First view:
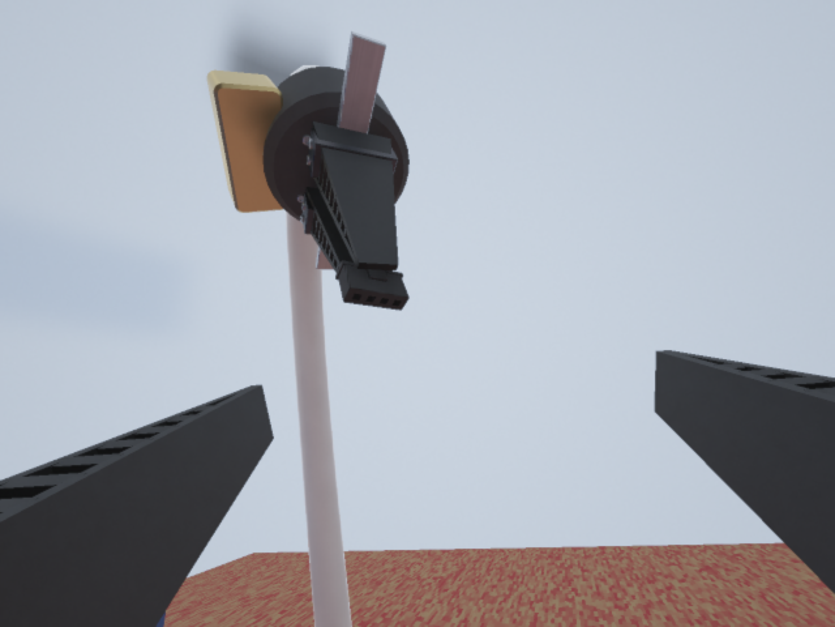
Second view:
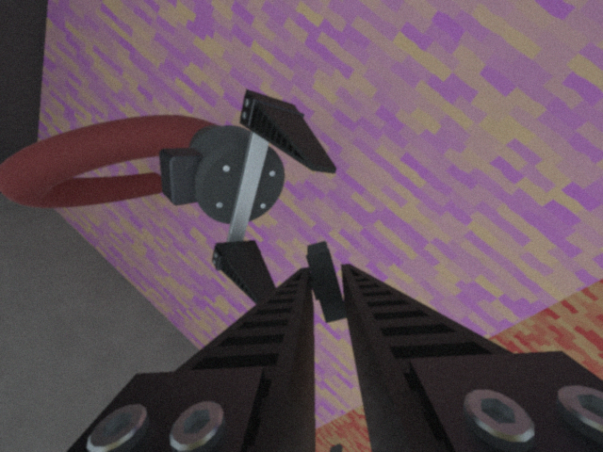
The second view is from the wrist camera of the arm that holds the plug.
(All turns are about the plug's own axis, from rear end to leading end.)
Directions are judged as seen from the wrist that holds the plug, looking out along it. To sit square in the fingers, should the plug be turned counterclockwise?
no
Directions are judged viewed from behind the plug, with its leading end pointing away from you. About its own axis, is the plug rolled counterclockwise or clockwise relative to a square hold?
counterclockwise
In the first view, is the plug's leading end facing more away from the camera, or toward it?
toward
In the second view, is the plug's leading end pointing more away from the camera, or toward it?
away
